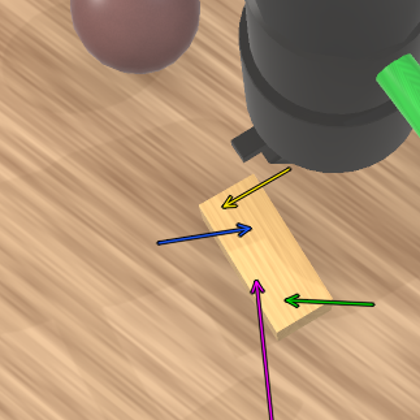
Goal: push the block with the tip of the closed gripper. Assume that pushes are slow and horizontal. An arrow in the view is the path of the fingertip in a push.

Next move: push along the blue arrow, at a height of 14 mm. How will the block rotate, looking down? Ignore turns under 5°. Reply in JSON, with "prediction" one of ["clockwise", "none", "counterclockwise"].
{"prediction": "clockwise"}
